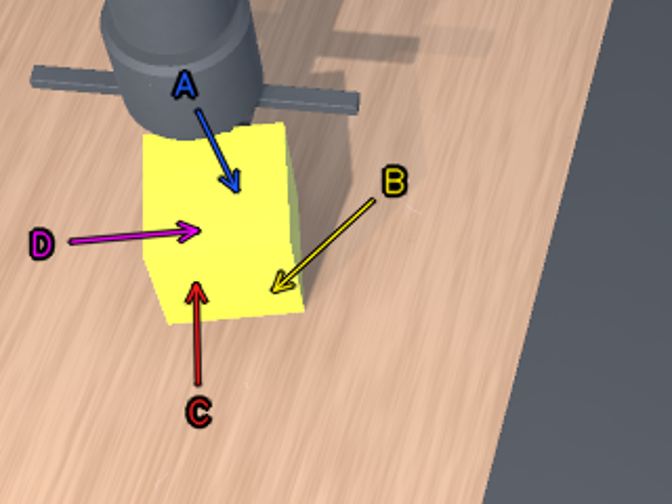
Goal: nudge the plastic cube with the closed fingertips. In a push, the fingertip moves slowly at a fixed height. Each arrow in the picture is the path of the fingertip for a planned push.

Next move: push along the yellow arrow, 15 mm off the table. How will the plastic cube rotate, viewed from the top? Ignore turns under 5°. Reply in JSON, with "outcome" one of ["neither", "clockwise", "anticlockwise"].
{"outcome": "clockwise"}
